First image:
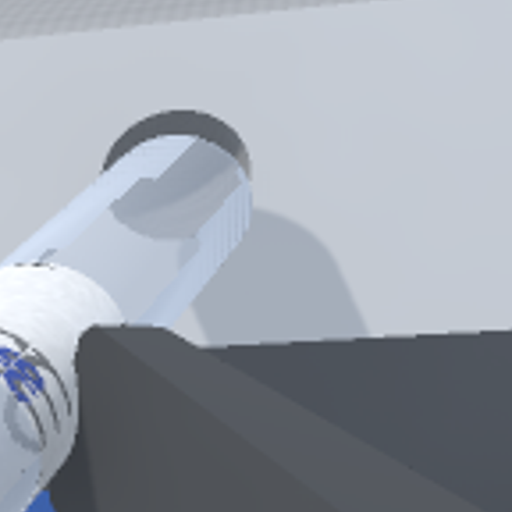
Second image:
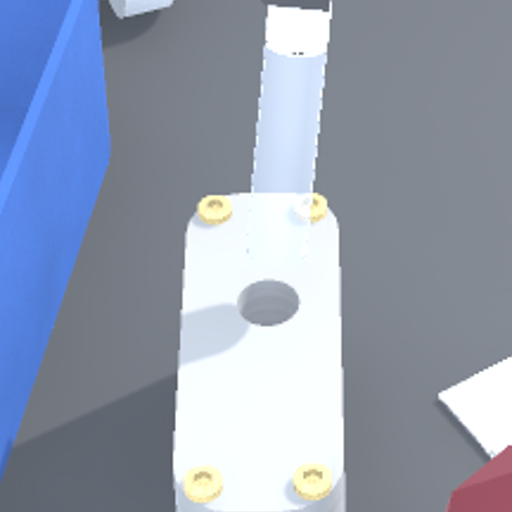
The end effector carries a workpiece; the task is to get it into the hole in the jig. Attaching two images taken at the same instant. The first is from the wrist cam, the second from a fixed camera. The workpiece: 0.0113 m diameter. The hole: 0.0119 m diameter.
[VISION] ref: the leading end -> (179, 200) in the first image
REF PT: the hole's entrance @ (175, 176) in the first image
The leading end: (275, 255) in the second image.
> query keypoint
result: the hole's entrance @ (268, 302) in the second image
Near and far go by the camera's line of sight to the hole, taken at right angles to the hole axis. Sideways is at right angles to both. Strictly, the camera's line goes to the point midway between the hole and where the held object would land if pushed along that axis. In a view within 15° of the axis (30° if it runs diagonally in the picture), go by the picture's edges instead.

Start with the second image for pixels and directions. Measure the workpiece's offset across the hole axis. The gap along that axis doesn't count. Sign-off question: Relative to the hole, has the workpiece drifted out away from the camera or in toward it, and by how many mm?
Out away from the camera, 1 mm

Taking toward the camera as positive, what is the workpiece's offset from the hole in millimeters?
-1 mm

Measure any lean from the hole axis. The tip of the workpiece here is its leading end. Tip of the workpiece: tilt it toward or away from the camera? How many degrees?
Away, 17°

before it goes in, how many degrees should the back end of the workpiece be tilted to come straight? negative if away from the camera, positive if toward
+17°

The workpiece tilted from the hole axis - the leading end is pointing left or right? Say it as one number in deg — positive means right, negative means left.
-7
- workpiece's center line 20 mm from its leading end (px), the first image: (120, 261)
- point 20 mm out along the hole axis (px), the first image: (204, 256)
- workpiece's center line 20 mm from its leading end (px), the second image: (285, 156)
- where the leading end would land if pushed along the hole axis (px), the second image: (277, 299)
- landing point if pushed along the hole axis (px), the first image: (164, 158)
